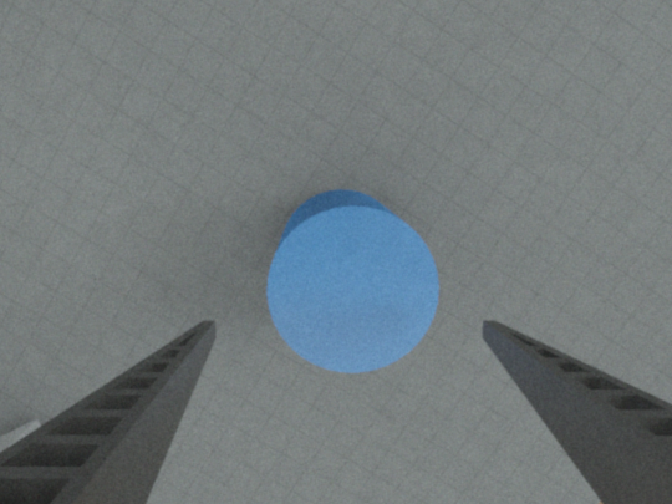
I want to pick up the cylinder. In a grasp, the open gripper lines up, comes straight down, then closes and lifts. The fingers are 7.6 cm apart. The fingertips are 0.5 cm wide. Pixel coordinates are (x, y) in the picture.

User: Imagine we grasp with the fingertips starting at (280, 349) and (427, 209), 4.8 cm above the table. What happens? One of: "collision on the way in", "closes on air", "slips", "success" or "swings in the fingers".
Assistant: success
